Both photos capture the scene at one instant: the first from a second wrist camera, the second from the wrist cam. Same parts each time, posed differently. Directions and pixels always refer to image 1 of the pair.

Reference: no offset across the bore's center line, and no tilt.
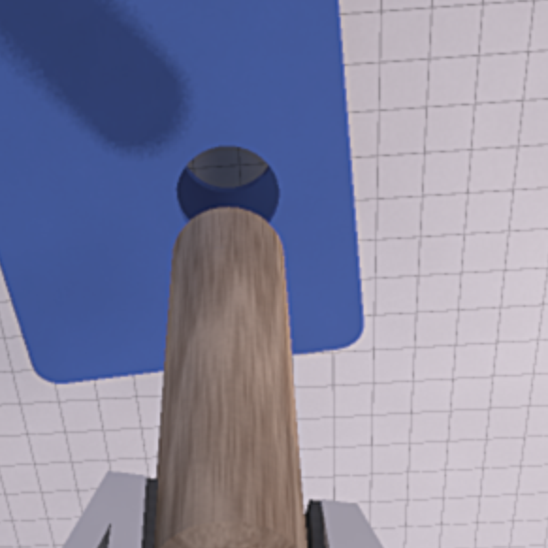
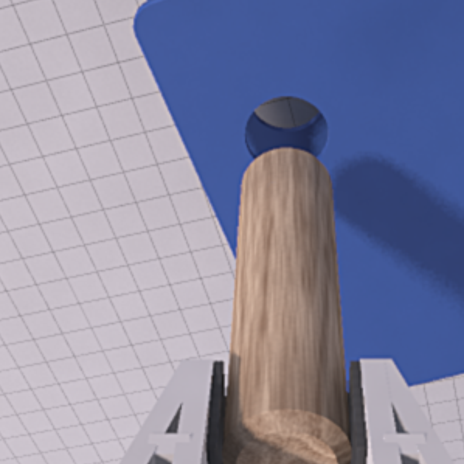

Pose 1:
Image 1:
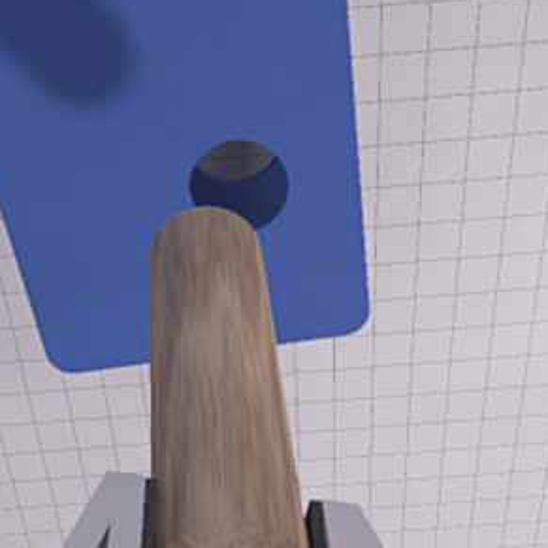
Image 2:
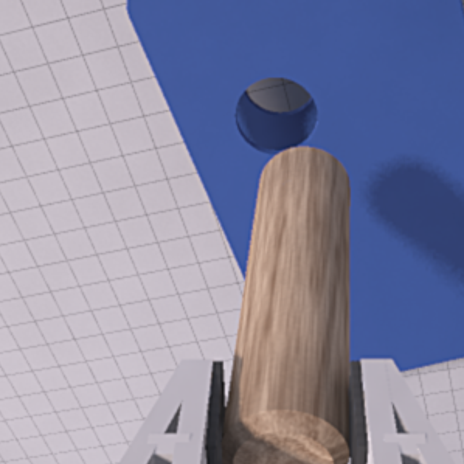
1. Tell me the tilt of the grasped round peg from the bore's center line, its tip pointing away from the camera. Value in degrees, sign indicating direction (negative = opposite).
1
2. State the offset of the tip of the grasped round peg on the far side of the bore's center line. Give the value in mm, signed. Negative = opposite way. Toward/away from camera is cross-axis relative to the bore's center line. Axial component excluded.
-2.6
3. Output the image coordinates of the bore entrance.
[238, 188]
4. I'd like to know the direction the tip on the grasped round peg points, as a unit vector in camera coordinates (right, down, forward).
[-0.05, -0.66, 0.75]

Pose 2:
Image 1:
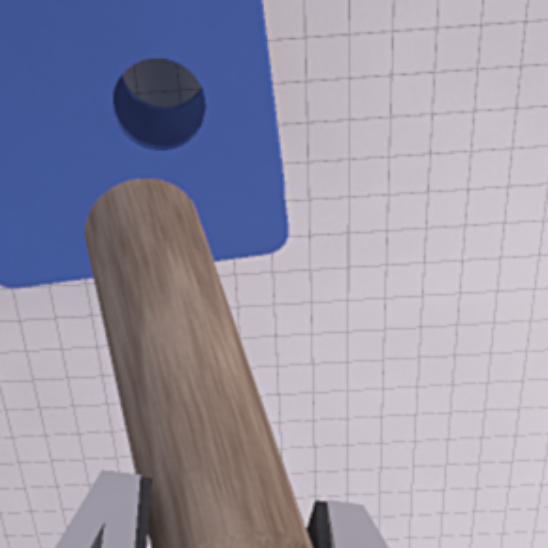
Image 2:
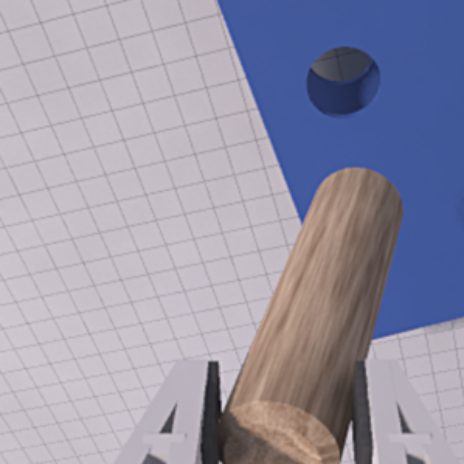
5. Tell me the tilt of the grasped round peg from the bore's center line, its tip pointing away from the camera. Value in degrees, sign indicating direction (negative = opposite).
-4
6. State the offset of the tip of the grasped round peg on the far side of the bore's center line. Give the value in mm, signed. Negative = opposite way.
-2.0
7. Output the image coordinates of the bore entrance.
[159, 105]
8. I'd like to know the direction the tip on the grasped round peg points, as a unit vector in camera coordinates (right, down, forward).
[-0.20, -0.72, 0.67]

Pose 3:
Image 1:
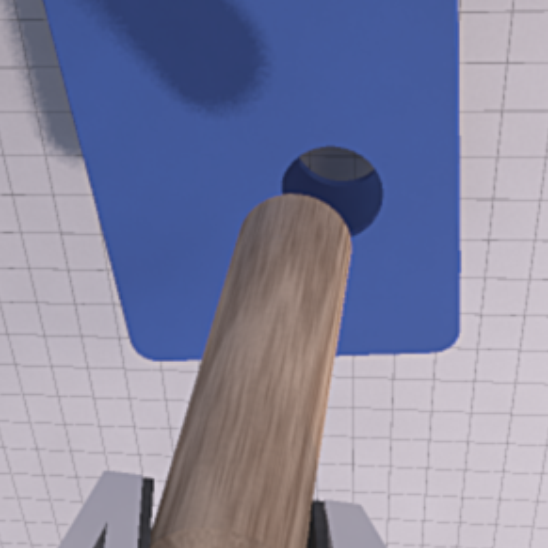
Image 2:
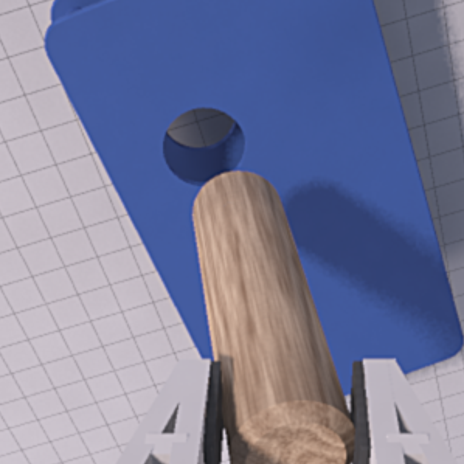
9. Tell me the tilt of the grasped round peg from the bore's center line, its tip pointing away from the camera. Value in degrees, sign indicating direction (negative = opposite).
0
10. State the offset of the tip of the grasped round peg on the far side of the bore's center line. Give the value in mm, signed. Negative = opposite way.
-3.7
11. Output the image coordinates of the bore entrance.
[331, 194]
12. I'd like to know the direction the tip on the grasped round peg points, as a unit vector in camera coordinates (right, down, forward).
[0.16, -0.69, 0.70]

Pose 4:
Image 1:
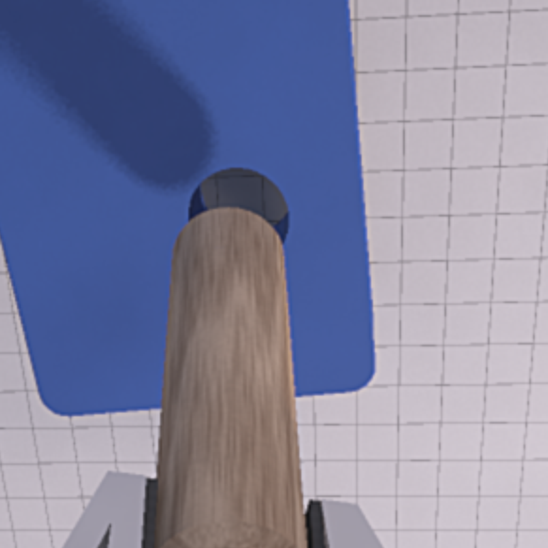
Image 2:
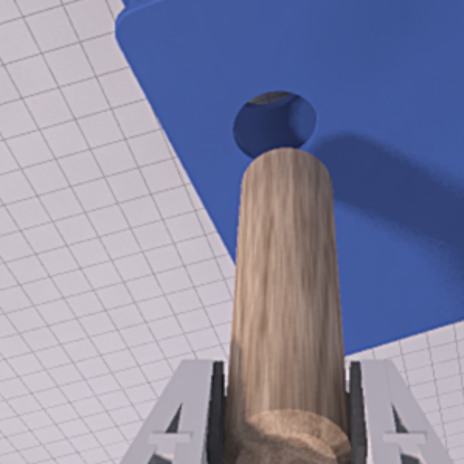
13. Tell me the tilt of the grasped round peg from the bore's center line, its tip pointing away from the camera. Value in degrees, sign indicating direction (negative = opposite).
-9
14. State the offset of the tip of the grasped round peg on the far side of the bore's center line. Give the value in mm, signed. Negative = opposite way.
0.0
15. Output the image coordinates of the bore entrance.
[237, 219]
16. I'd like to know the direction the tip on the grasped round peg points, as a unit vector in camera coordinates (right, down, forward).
[0.00, -0.66, 0.75]
